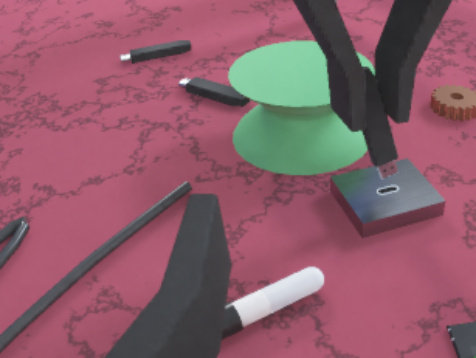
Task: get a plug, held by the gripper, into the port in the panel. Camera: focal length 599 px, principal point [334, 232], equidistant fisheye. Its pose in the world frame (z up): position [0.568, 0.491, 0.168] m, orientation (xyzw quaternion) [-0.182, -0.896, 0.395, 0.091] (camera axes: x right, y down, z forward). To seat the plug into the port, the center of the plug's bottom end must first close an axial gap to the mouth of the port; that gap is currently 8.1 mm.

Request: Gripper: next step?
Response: Tilt the plug's tail end 18.7 degrees to the right and 7.8 degrees nearer to the camera, pivoting on its tip. Roll it 2.0 degrees anticlockwise, as seen from its tail end. Then push it straight in.
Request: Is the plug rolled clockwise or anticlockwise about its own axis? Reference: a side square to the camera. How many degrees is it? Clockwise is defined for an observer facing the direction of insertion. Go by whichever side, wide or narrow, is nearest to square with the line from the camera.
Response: Unclear from this view: probably between 9.0 degrees clockwise and 22.0 degrees anticlockwise. I'd look again from closer, or from another side.
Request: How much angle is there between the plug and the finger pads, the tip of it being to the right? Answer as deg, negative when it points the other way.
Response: 12.6
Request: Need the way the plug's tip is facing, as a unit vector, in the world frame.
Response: [-0.21, 0.27, -0.94]
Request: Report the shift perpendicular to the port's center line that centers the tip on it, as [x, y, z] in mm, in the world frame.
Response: [0.0, 0.1, 0.0]
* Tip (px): [389, 174]
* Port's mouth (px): [387, 190]
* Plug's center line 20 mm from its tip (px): [377, 133]
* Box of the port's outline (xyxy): [378, 186, 397, 193]
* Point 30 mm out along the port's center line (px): [393, 131]
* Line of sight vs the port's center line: 52.2 degrees
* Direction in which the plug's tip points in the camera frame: [0.28, 0.81, 0.51]
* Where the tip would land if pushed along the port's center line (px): [387, 189]
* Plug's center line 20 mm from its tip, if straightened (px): [392, 135]
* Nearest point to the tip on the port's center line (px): [389, 175]
